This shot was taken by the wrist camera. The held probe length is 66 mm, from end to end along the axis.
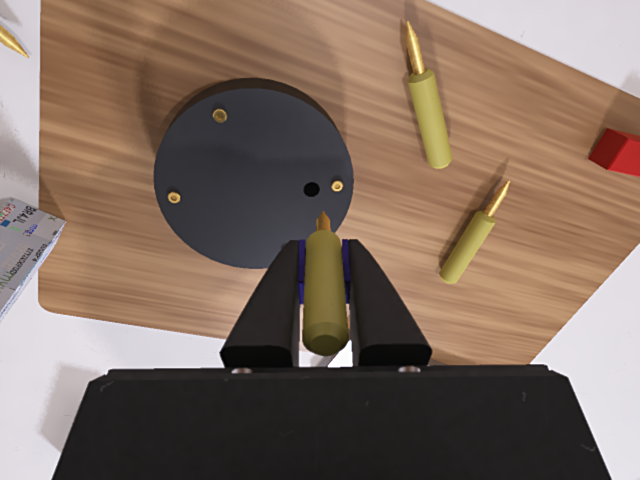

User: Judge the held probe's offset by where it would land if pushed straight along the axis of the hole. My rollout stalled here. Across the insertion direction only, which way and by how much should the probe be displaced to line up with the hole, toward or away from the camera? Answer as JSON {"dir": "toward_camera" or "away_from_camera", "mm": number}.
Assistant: {"dir": "away_from_camera", "mm": 8}

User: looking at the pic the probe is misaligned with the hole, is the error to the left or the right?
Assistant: to the right

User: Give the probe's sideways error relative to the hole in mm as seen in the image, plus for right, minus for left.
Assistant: +2 mm

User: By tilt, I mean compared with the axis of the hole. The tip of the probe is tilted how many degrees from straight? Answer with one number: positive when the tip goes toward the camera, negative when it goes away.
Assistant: -3°

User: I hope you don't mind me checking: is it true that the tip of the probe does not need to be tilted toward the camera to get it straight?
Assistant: No

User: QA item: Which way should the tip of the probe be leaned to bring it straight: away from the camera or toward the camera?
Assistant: The tip should be leaned 3° toward the camera.

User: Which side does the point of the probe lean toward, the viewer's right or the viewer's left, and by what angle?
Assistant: The viewer's right, 7°

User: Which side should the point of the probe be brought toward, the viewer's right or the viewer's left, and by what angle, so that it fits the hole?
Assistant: The viewer's left, 7°

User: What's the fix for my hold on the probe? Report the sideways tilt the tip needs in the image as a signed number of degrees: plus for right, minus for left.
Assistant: -7°
